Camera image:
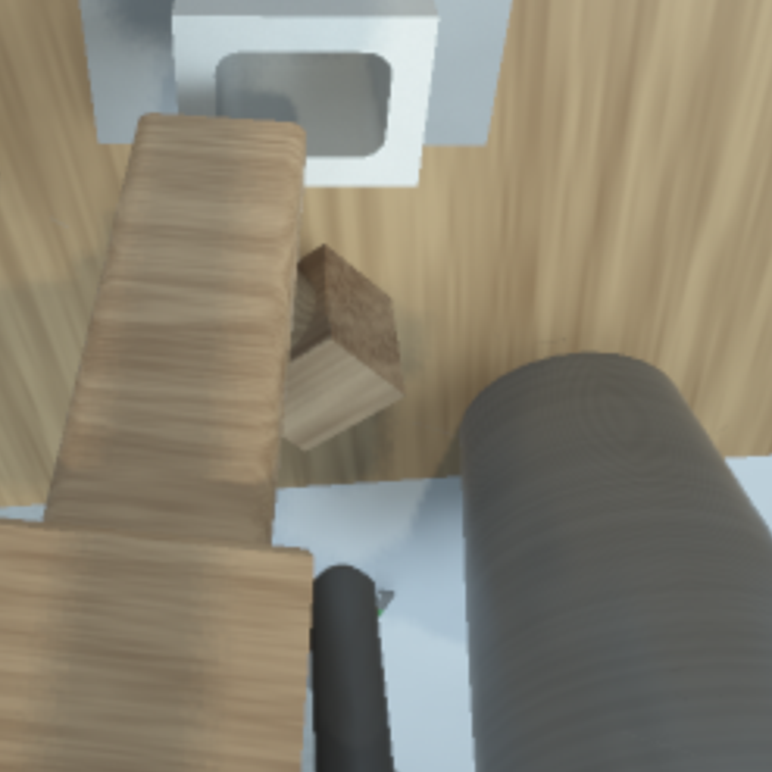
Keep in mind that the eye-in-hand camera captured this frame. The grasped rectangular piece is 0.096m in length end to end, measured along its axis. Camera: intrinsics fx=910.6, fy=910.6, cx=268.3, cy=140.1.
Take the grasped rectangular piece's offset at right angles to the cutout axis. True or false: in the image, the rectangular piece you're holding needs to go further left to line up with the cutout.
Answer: False
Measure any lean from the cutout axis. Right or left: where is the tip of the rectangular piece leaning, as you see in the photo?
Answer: right
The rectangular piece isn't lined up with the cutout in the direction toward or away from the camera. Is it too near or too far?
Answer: Too far
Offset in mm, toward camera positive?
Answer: -3.3 mm
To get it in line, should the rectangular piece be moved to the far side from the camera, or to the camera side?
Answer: To the camera side, 3.3 mm.
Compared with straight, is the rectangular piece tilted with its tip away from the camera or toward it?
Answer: It's tilted with its tip toward the camera.
